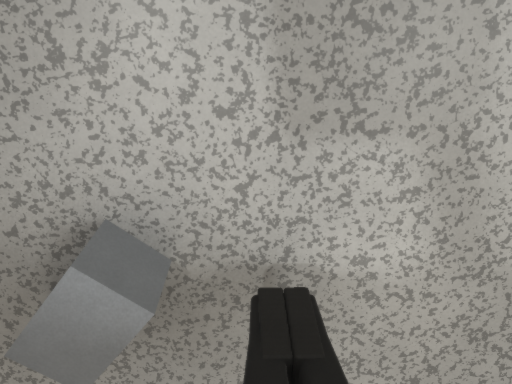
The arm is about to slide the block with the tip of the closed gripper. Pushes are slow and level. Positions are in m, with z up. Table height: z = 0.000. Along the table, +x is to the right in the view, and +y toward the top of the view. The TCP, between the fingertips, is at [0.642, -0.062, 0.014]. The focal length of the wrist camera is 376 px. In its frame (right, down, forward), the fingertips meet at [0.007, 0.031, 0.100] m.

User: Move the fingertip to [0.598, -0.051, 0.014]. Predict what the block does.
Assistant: It slides, and turns counterclockwise by about 35° (seen from above).

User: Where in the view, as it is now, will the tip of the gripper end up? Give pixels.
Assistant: [109, 277]

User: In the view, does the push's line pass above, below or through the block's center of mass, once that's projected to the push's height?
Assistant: Above it

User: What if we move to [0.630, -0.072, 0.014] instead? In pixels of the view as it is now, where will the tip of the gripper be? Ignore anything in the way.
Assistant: [239, 339]

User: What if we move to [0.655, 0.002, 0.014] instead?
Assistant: [356, 51]
